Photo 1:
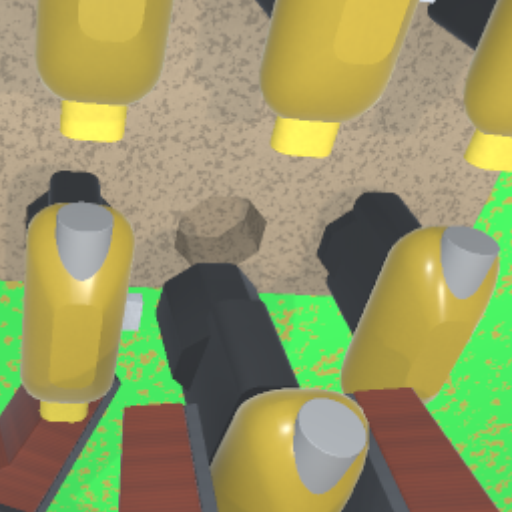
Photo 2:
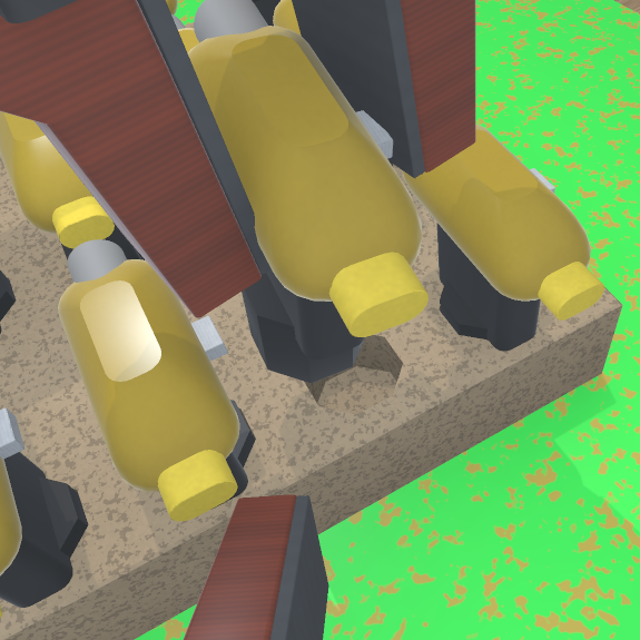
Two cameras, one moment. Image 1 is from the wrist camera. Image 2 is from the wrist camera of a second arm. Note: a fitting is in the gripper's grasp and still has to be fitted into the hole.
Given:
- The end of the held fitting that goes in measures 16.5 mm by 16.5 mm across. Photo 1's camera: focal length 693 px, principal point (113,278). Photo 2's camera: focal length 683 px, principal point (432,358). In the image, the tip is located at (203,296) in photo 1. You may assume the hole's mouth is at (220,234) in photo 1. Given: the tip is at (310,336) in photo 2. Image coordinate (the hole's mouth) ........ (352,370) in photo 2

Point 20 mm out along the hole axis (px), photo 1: (242,299)
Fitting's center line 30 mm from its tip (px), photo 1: (253,444)
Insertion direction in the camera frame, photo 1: [-0.07, -0.61, 0.79]
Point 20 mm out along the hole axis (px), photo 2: (335,300)
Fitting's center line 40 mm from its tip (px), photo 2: (292,132)
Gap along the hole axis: 17.1 mm
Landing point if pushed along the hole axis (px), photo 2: (328,392)
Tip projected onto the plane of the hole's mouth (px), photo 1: (188,241)
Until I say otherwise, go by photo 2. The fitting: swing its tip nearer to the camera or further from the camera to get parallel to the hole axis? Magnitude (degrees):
Nearer, 5°
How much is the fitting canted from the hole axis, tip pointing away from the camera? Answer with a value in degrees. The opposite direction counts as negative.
5
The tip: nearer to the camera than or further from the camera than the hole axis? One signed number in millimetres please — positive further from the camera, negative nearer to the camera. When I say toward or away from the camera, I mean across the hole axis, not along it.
-3.2
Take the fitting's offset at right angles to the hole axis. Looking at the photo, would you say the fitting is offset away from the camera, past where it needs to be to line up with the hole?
No
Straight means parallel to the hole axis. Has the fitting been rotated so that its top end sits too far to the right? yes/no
yes
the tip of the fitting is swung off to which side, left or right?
left
